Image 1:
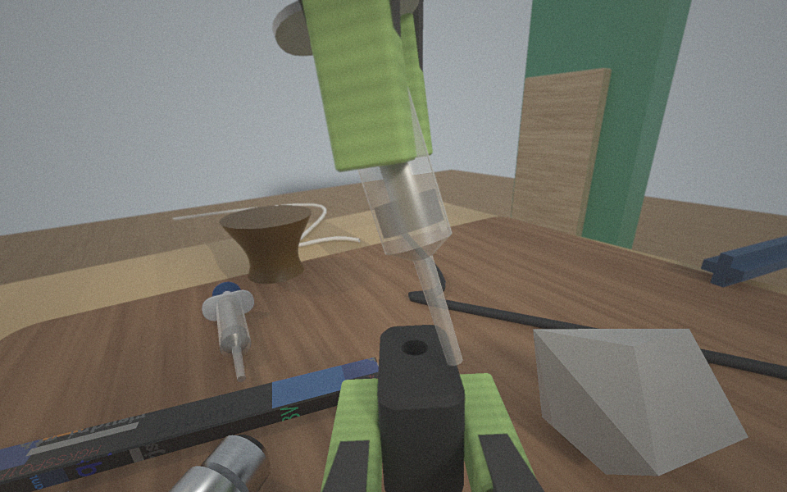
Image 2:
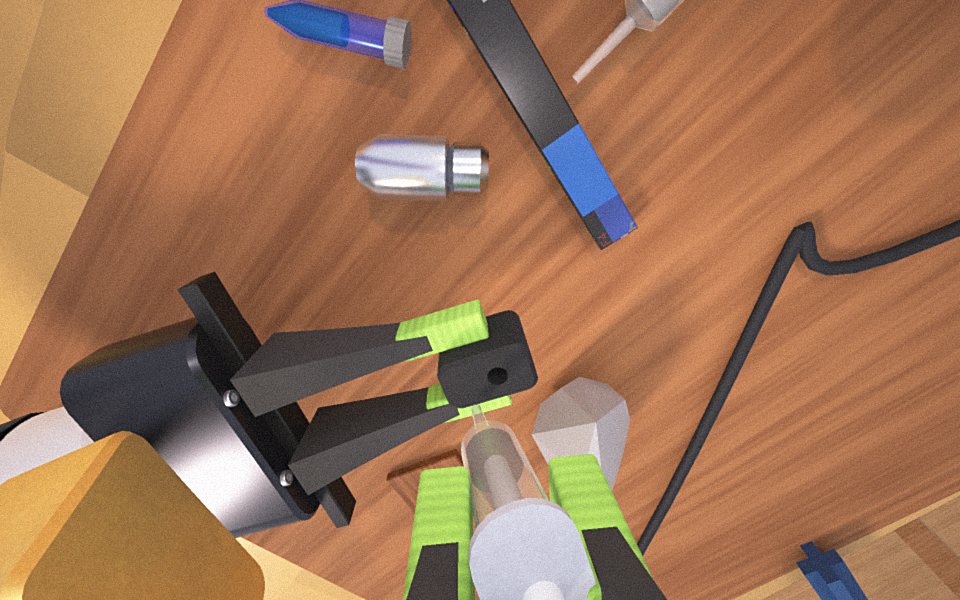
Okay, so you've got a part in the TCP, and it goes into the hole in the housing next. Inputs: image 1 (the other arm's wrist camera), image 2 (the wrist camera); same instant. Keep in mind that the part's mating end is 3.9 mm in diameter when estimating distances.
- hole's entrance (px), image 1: [414, 347]
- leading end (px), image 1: [455, 361]
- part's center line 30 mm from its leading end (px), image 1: [410, 218]
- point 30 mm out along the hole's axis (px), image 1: [410, 218]
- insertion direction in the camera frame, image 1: [0.05, 0.96, 0.28]
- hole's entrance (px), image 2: [497, 376]
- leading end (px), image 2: [476, 409]
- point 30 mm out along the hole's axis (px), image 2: [509, 451]
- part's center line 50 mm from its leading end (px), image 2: [511, 512]
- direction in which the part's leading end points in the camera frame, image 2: [-0.14, -0.10, 0.99]
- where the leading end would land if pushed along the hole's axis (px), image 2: [475, 404]
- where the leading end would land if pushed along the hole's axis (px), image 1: [455, 371]
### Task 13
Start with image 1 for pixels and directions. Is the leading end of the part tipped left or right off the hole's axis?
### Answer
right
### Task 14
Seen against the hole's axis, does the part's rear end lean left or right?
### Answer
left
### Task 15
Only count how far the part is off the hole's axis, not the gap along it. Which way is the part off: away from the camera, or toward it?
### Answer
toward
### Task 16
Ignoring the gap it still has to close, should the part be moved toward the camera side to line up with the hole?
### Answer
No
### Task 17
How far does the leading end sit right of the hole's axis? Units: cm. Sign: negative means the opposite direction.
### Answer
0.85
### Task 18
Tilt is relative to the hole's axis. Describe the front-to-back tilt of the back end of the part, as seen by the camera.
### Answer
Leaning away from the camera
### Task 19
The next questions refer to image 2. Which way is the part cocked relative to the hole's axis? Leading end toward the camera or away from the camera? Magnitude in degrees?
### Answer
away, 17°
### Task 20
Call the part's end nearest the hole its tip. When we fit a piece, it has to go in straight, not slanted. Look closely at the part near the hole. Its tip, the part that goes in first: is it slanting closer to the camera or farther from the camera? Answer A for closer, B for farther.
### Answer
B
